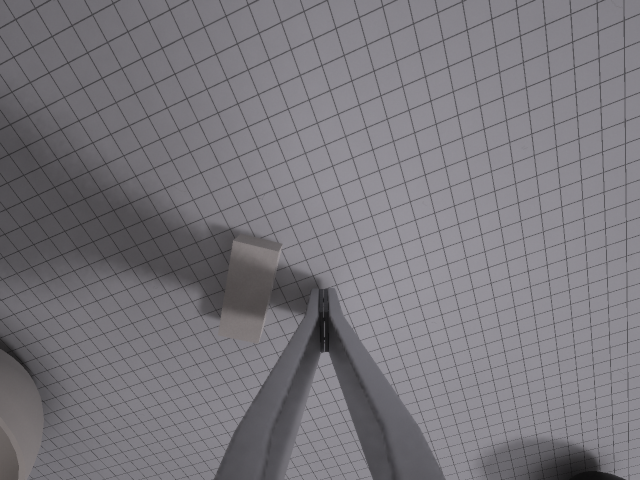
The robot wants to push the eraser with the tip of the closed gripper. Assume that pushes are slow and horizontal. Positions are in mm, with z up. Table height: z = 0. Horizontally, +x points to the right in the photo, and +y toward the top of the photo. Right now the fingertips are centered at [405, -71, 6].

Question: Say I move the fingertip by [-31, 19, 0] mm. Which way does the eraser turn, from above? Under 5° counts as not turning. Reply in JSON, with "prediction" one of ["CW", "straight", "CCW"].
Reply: {"prediction": "CCW"}

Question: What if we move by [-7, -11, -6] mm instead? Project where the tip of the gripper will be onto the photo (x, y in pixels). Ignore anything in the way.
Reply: [311, 318]
